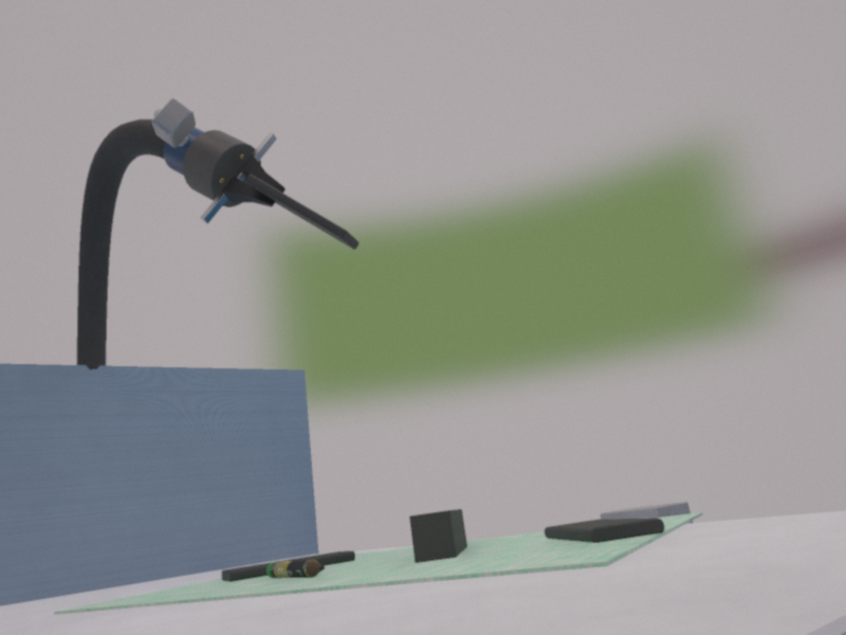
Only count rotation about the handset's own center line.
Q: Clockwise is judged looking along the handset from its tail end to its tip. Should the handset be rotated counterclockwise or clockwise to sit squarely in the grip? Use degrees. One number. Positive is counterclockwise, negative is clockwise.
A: 12
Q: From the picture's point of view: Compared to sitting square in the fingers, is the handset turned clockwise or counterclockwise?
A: counterclockwise
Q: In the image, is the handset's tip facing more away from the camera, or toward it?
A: toward
